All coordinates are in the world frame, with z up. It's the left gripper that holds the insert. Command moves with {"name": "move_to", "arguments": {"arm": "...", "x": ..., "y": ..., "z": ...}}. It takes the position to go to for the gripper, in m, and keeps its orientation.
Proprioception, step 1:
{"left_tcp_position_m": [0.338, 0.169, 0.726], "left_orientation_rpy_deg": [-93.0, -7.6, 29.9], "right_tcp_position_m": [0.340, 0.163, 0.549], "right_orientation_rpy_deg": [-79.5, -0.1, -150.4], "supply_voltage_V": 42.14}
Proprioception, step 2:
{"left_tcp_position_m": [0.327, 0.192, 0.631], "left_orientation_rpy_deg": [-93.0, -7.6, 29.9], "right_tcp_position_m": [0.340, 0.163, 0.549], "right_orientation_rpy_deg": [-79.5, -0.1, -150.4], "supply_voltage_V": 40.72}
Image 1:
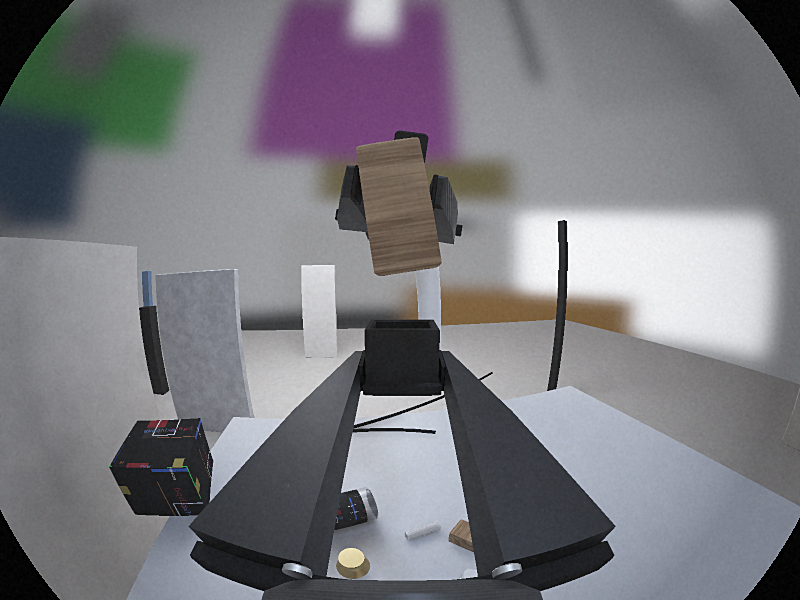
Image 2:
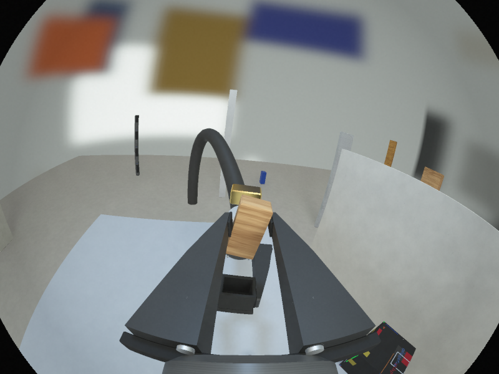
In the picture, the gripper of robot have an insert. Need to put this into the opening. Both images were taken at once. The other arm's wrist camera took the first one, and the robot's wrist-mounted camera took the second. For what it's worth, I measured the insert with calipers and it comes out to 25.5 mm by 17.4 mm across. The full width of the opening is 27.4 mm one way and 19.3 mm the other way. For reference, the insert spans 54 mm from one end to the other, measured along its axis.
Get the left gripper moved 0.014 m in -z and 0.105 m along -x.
{"name": "move_to", "arguments": {"arm": "left", "x": 0.222, "y": 0.192, "z": 0.617}}
